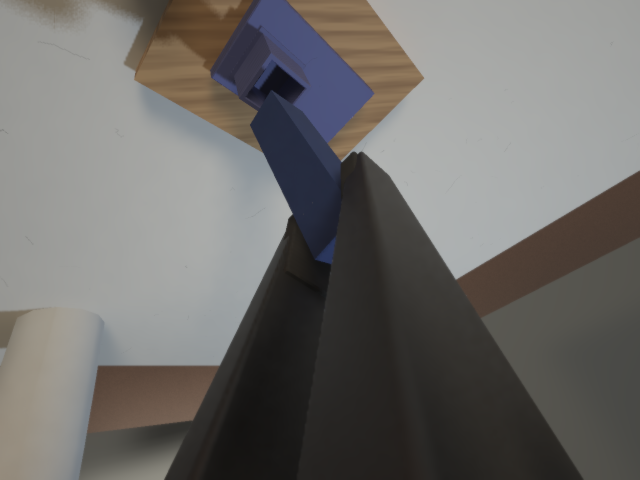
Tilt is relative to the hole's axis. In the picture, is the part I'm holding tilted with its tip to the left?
Yes

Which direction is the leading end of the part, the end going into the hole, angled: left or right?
left

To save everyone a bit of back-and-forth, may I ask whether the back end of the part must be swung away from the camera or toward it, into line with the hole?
Away

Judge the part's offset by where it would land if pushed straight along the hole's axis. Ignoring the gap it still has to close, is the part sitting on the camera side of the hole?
No

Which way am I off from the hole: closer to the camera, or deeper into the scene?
Deeper into the scene.

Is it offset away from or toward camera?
Away

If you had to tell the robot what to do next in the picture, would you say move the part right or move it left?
I'd say move it right.

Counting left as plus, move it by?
-3.9 mm

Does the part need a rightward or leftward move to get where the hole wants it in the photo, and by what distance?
Rightward, 3.9 mm
